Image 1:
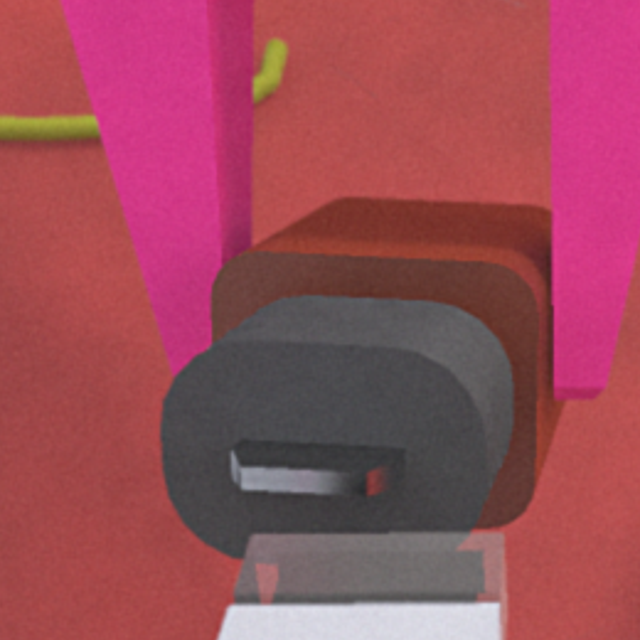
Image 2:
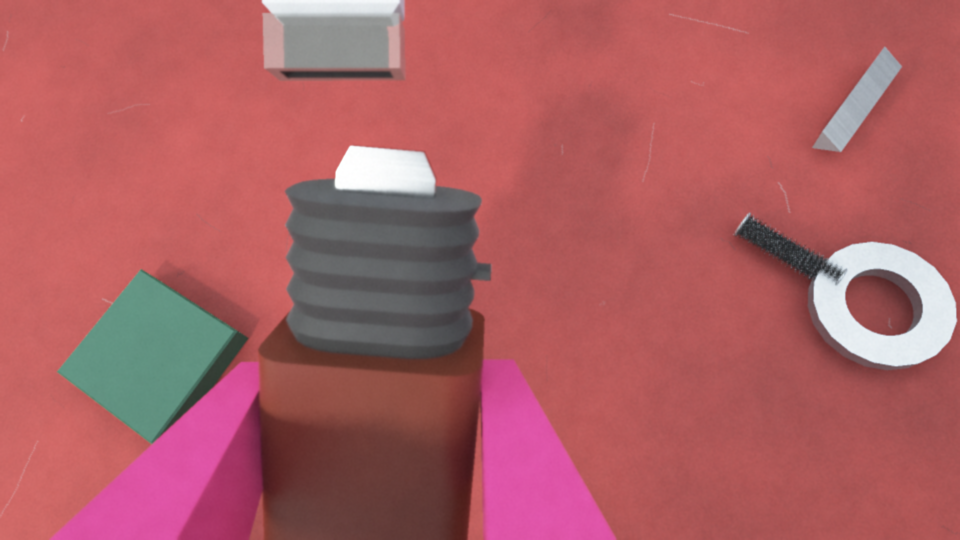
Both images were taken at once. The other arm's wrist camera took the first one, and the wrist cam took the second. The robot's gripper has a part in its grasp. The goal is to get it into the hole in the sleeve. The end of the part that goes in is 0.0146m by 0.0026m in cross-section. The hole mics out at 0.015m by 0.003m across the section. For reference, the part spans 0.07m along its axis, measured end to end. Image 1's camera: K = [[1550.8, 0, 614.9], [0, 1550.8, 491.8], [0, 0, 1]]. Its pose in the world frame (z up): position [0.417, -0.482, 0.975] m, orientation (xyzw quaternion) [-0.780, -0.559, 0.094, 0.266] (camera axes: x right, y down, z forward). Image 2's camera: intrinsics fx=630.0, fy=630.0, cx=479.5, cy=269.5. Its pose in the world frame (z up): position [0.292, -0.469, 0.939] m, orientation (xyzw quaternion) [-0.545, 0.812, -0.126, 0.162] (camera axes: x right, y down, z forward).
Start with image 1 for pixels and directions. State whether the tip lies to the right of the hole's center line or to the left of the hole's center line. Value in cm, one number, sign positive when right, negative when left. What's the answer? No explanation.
-0.76
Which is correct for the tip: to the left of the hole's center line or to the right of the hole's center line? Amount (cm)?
Left, 0.76 cm
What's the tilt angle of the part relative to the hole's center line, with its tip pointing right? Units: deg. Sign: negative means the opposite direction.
-8
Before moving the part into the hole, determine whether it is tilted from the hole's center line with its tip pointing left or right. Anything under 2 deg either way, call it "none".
Left
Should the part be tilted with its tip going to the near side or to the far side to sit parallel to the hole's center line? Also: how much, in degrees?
Far side, 12 deg
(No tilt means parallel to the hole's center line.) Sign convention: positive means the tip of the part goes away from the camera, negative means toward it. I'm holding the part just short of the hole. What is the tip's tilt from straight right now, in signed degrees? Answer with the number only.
-12
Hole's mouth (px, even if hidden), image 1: x=381, y=573
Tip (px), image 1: x=304, y=481
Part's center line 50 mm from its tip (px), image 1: x=412, y=347
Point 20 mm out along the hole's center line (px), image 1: x=404, y=443
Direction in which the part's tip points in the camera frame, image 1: [-0.06, 0.31, -0.95]
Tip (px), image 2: x=387, y=148
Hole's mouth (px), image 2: x=337, y=74
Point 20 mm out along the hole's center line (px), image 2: x=340, y=209
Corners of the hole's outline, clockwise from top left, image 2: x=284, y=72, x=386, y=71, x=389, y=76, x=290, y=77
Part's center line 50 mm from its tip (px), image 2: x=377, y=443
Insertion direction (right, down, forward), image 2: [-0.01, -1.00, -0.06]
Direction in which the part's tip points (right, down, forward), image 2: [0.08, -0.95, -0.30]
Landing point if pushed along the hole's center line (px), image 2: x=386, y=71
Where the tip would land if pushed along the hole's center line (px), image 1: x=283, y=557
